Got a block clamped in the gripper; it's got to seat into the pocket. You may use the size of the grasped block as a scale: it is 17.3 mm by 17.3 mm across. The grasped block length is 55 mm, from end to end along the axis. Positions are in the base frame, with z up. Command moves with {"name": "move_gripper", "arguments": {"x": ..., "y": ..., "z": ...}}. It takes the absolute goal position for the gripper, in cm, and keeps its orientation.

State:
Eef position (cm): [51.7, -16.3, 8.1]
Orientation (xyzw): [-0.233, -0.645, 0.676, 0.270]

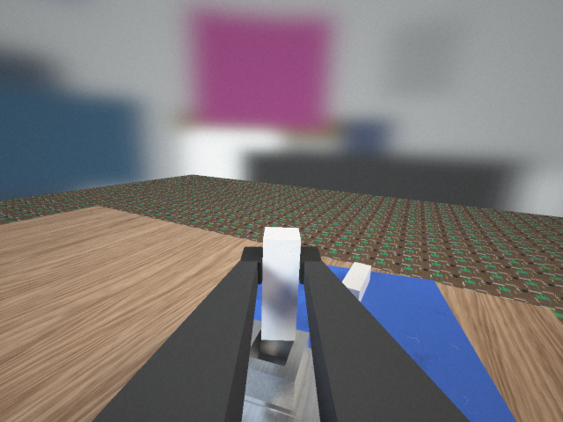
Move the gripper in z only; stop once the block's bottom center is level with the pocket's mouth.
{"name": "move_gripper", "arguments": {"x": 51.7, "y": -16.3, "z": 8.0}}
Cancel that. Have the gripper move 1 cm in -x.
{"name": "move_gripper", "arguments": {"x": 50.7, "y": -16.3, "z": 8.1}}
